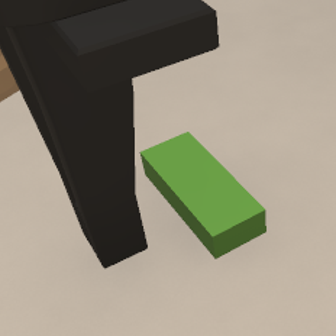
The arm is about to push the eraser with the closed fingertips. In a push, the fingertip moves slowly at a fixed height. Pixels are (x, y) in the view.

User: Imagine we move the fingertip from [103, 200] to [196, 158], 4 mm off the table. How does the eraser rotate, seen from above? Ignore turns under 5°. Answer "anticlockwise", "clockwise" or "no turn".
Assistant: clockwise
